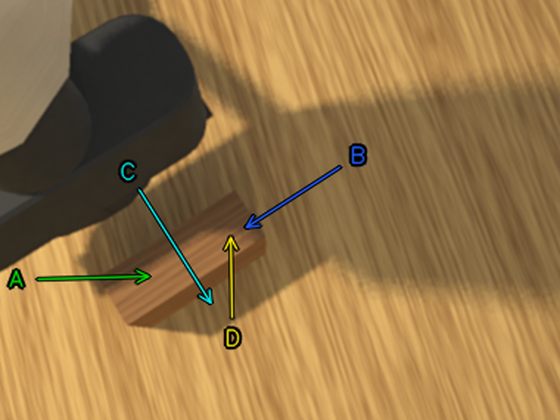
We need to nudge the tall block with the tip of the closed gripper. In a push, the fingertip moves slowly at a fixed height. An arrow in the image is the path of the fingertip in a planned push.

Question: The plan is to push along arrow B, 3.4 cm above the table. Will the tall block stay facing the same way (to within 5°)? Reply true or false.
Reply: true
